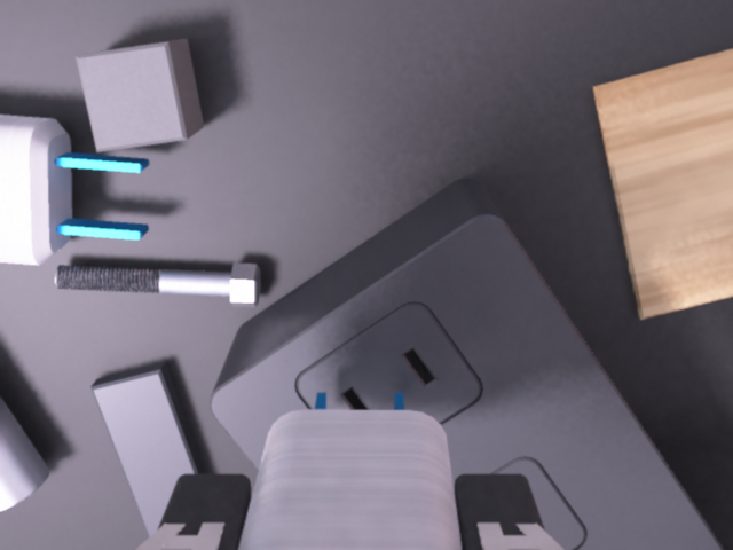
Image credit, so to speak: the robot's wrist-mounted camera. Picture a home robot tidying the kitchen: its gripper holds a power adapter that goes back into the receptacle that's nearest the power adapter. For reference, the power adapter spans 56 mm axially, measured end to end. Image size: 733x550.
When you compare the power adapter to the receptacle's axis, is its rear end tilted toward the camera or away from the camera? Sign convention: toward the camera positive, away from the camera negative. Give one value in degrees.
-1

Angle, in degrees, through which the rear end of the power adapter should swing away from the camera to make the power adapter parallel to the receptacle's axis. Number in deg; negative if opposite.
-1

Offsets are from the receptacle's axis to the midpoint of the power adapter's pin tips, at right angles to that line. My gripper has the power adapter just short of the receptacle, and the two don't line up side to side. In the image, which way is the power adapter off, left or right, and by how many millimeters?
Left, 4.9 mm

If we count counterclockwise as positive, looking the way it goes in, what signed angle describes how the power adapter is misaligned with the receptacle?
-35°

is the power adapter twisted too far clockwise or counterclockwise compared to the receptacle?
clockwise

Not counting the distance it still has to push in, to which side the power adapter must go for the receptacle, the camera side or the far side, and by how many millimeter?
To the camera side, 1.3 mm.

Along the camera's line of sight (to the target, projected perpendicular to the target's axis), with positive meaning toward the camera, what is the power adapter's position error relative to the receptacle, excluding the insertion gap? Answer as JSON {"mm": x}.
{"mm": -1.3}

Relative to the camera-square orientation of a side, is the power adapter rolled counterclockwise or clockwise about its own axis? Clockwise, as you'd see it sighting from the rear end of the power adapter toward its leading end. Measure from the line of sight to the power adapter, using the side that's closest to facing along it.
counterclockwise
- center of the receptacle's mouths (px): [388, 387]
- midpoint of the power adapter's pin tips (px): [360, 408]
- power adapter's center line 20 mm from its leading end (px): [356, 471]
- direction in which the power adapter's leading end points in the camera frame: [0.02, -0.31, 0.95]
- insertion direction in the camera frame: [0.00, -0.29, 0.96]
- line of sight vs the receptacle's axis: 24°
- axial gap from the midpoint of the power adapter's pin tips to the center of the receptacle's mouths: 5.4 mm
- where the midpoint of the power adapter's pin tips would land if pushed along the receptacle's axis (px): [360, 395]
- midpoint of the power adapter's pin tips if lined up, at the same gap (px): [389, 400]
